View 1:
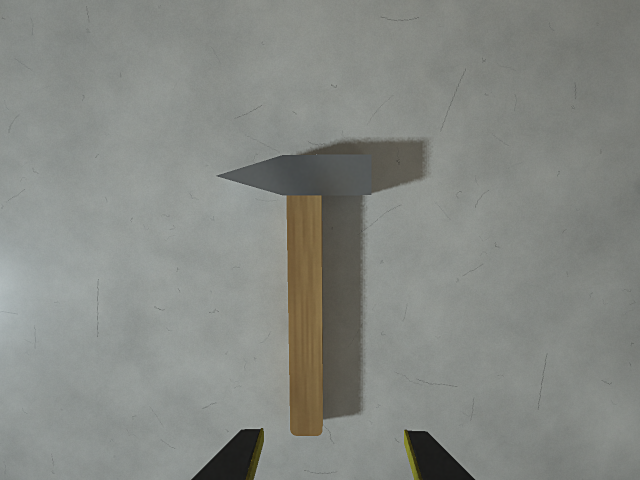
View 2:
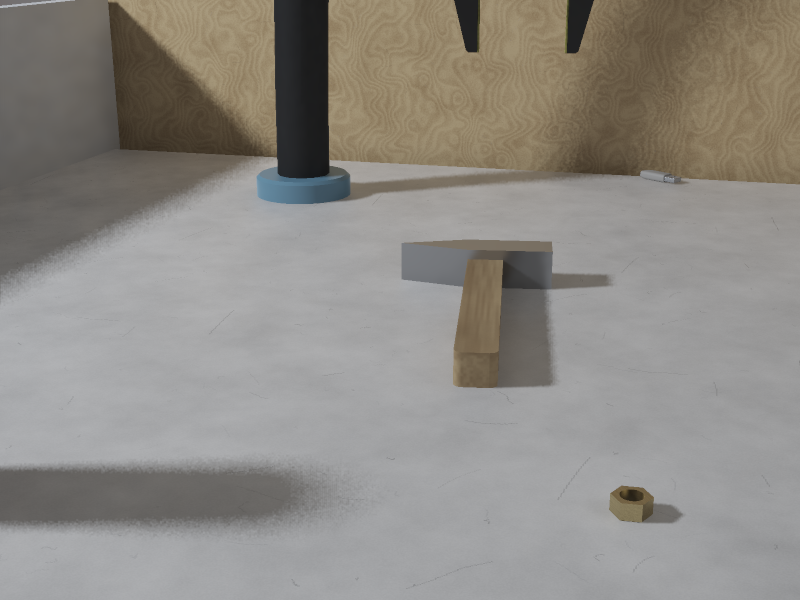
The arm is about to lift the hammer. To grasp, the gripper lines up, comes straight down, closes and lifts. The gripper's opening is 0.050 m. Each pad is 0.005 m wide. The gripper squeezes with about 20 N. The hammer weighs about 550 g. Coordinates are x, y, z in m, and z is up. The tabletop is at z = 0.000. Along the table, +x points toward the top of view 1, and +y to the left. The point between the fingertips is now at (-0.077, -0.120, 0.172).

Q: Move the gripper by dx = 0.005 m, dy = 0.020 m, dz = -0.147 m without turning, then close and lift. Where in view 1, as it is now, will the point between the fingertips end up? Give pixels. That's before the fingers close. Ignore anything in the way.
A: (304, 304)

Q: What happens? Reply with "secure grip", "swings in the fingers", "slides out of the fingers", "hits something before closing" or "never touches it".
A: never touches it

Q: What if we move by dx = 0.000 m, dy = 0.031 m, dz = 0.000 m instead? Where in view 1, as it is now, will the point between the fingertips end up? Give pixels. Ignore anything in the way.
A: (246, 433)
